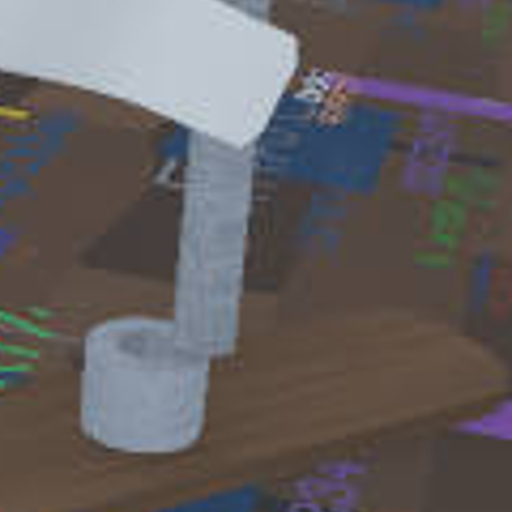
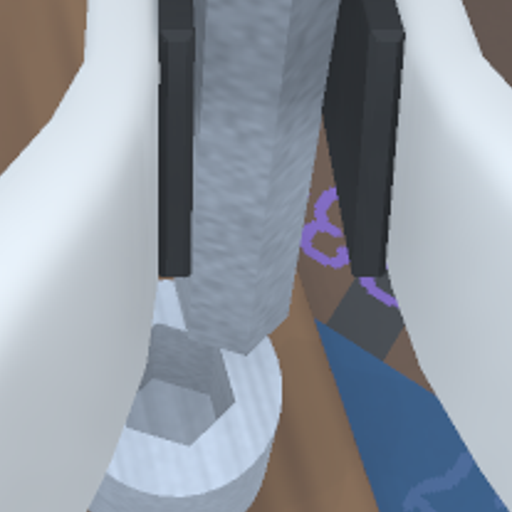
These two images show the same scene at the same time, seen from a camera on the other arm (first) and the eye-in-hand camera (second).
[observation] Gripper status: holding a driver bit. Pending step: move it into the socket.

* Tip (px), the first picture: (202, 346)
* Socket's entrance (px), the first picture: (148, 344)
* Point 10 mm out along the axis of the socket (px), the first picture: (155, 276)
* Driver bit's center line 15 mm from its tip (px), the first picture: (212, 241)
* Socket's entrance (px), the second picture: (173, 383)
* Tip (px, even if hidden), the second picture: (230, 303)
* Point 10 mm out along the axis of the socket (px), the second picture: (179, 327)
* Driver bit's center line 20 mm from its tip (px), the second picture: (243, 176)
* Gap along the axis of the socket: 1 mm
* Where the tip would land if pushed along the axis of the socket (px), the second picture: (228, 311)
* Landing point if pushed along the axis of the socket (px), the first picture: (200, 356)
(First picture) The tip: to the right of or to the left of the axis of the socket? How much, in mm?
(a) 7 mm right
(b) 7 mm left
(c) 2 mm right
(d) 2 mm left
a
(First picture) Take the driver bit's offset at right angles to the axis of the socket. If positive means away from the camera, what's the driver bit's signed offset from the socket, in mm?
-2 mm
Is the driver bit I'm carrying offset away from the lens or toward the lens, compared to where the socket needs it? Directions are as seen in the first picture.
It's offset toward the lens.
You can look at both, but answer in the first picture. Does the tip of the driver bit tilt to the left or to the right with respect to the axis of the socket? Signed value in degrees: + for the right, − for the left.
1
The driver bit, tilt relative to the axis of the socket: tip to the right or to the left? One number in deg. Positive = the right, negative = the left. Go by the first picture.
1
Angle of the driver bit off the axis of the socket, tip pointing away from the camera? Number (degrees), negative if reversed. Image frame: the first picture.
-1
